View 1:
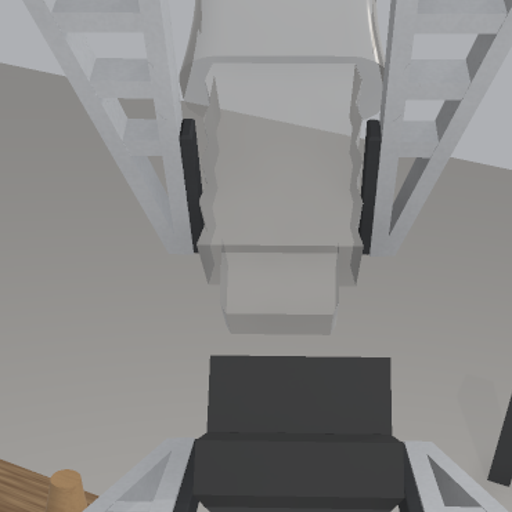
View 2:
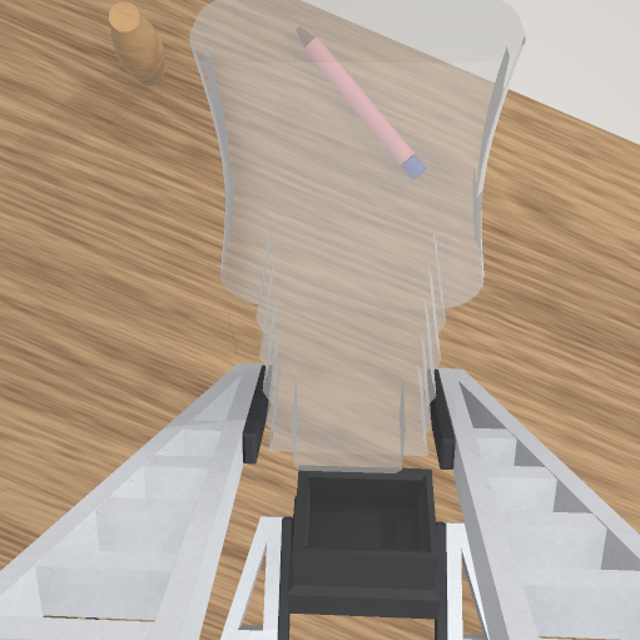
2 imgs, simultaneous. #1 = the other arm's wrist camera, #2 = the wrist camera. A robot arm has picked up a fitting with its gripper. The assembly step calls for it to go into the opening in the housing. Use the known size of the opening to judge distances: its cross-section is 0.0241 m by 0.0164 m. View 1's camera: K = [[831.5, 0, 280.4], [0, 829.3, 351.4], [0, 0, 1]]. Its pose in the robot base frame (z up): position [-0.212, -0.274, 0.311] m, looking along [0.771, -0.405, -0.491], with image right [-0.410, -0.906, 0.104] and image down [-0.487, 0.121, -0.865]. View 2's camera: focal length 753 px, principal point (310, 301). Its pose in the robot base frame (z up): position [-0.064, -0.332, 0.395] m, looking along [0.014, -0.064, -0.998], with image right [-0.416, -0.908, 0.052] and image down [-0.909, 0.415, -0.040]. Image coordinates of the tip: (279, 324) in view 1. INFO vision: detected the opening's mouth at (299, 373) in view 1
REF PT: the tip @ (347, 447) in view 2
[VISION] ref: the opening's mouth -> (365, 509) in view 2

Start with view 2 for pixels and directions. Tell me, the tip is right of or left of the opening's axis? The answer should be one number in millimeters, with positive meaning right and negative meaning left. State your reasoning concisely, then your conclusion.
Tip at (347, 447), opening at (365, 509)
Gap along the axis ≈ 11.1 mm
Pushed straight in, it lands at (347, 478)
Its miss has a component of 18.8 px left
Scale that way ≈ 4.76 px/mm
Offset = 18.8 / 4.76 = 3.9 mm
Answer: -3.9

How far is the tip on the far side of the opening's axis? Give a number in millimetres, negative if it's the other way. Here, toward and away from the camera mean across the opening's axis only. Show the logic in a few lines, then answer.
View 2: tip at (347, 447), opening at (365, 509)
View 1: tip at (279, 324), opening at (299, 373)
Let g be the gap along the axis, d the offset away from view 2's camera, and s the offset to the right in view 2
s ≈ -4.0 mm
In view 2 it looks 12.0 mm out along the axis: 0.54 g + 0.84 d + 0.02 s = 12.0
In view 1 it looks 8.9 mm out along the axis: 0.97 g - 0.25 d + 0.01 s = 8.9
Solving: g = 11.1 mm, d = 7.3 mm
Answer: 7.3

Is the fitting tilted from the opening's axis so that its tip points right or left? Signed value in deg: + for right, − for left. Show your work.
Tip at (347, 447)
50 mm back along its center line: (351, 255)
If it were straight, that would be at (351, 255)
The difference has a component of 0.0 px left
At about 6.25 px/mm, that's 0.0 / 6.25 = 0.0 mm
Its tail end leans asin(0.0 / 50) = 0° that way
Answer: 0

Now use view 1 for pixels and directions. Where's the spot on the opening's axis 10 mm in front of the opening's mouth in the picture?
(300, 317)

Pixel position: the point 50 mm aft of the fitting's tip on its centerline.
(284, 88)

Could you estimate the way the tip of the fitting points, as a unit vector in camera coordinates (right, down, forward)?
[-0.02, 0.96, -0.28]

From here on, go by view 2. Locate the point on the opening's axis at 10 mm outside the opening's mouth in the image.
(366, 481)

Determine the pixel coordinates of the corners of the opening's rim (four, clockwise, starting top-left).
(309, 474), (421, 477), (426, 547), (304, 543)

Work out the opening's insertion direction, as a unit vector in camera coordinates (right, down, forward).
[0.02, 0.74, 0.67]

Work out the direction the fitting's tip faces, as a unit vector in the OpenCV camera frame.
[0.02, 0.74, 0.67]

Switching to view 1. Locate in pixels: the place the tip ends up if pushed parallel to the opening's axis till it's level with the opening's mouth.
(278, 383)
